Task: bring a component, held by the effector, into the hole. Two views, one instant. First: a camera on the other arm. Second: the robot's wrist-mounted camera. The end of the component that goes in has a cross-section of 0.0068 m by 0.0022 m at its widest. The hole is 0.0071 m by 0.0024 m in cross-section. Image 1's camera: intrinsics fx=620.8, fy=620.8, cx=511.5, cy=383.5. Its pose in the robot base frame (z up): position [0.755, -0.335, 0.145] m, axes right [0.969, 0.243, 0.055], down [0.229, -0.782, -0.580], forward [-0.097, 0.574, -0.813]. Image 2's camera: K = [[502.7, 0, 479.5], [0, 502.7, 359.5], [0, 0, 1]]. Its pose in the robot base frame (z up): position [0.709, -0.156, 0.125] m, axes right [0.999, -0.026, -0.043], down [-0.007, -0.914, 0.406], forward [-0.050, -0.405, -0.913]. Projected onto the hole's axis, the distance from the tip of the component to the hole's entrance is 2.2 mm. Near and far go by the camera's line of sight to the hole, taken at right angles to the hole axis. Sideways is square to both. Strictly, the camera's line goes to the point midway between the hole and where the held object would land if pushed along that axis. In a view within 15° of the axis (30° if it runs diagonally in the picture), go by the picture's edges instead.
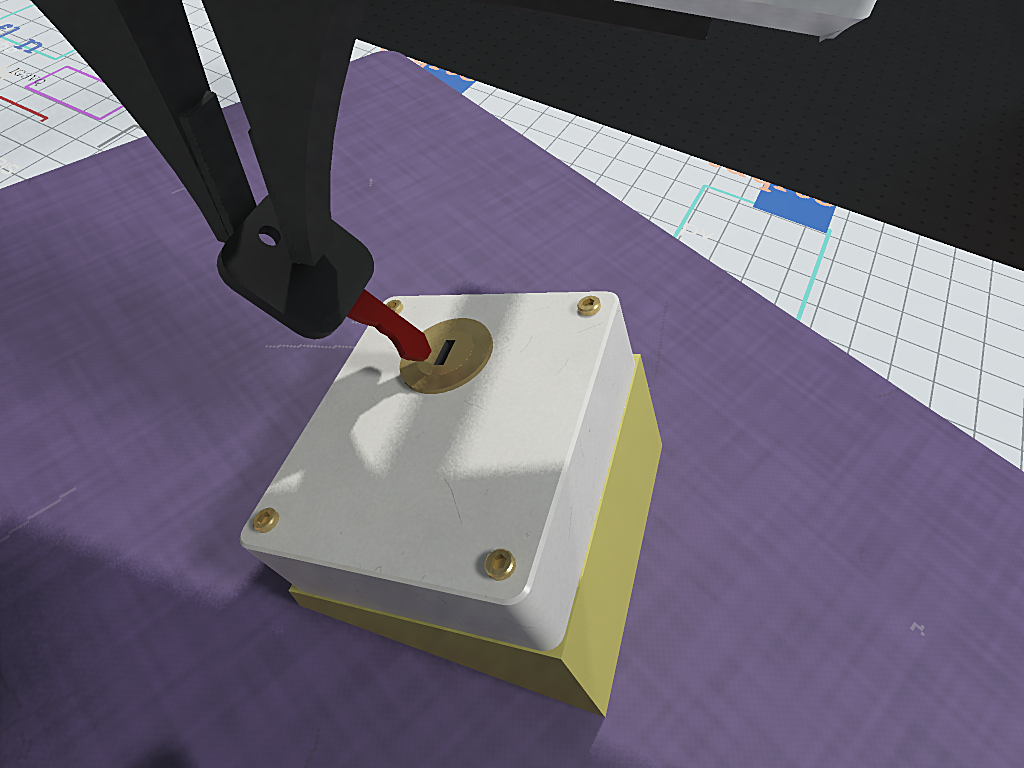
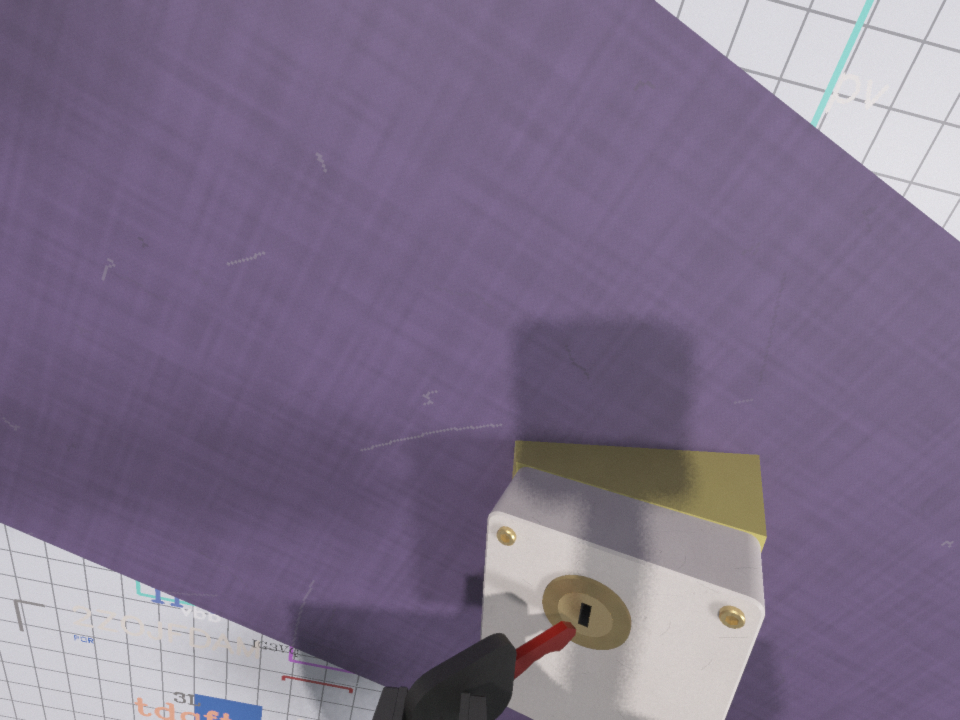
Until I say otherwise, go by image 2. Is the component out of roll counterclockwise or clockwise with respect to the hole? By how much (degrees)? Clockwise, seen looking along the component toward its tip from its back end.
0°
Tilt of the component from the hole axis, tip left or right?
right
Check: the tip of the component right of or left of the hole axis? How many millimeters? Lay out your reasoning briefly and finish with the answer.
Tip at (572, 628), hole at (584, 614)
Gap along the axis ≈ 2.2 mm
Pushed straight in, it lands at (575, 621)
Its miss has a component of 7.3 px left
Scale that way ≈ 4.55 px/mm
Offset = 7.3 / 4.55 = 1.6 mm
So: 1.6 mm left
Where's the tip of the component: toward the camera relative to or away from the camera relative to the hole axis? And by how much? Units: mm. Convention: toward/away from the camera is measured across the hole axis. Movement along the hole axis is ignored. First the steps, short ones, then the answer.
Image 2: tip at (572, 628), hole at (584, 614)
Image 1: tip at (427, 356), hole at (444, 352)
Let g be the gap along the axis, d the offset away from image 2's camera, and s the offset to the right in image 2
s ≈ -1.6 mm
In image 2 it looks 3.8 mm out along the axis: 0.76 g + 0.65 d + 0.01 s = 3.8
In image 1 it looks 1.1 mm out along the axis: 0.78 g - 0.42 d - 0.47 s = 1.1
Solving: g = 2.2 mm, d = 3.3 mm
So: 3.3 mm away
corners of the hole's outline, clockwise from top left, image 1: (445, 340), (455, 340), (443, 365), (433, 364)
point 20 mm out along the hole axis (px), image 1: (403, 280)
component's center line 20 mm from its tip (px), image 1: (345, 296)
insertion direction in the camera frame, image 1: [0.31, 0.64, 0.70]
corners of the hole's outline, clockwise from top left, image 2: (581, 601), (591, 606), (587, 627), (577, 623)
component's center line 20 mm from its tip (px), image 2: (502, 672)
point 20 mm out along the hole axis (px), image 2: (560, 693)
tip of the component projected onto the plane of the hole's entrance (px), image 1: (431, 363)
